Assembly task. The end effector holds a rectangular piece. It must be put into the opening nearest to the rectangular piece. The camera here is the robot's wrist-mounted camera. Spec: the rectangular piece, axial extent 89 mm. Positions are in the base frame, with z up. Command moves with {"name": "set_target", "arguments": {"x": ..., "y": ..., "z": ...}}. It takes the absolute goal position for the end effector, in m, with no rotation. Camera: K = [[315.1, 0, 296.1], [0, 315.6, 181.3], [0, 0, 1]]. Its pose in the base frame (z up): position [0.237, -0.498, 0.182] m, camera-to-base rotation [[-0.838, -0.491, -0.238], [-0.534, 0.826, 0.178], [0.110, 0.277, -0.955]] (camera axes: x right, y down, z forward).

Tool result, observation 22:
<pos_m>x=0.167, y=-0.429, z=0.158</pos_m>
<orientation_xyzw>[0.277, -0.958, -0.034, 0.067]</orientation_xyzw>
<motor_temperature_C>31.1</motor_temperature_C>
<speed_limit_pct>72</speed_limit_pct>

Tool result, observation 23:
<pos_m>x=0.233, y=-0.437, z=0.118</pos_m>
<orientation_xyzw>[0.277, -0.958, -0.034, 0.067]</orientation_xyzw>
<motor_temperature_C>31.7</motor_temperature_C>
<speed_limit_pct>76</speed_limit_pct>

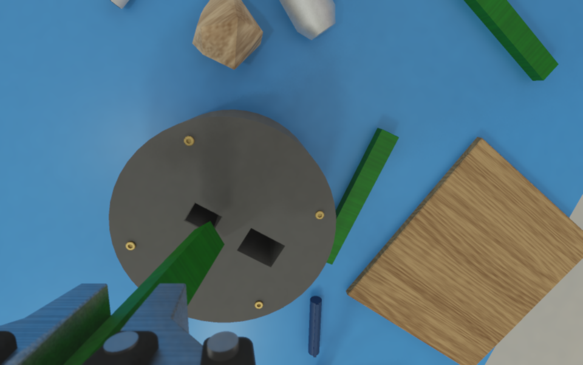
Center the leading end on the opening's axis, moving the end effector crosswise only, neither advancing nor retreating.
{"name": "set_target", "arguments": {"x": 0.239, "y": -0.438, "z": 0.118}}
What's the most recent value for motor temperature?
31.7 C
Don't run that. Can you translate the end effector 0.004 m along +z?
{"name": "set_target", "arguments": {"x": 0.233, "y": -0.437, "z": 0.122}}
